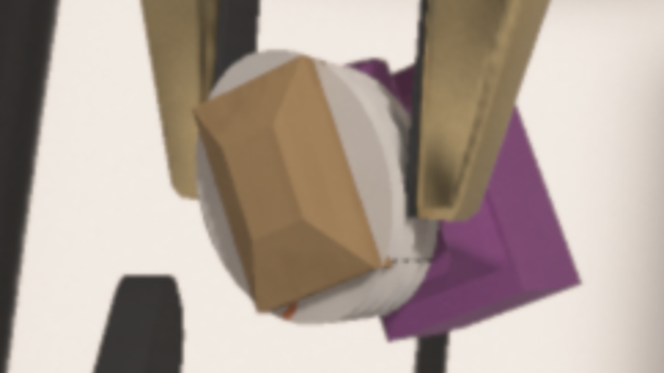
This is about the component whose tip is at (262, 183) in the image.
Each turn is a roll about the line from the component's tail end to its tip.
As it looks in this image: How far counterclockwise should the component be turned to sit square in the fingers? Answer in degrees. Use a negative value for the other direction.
-25
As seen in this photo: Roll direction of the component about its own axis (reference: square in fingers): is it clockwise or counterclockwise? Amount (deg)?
25 degrees counterclockwise
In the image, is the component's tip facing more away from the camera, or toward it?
toward
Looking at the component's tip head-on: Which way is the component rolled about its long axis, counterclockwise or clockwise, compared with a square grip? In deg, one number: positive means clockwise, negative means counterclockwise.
-25
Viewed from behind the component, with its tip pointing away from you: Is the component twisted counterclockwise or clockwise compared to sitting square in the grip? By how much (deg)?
25 degrees clockwise
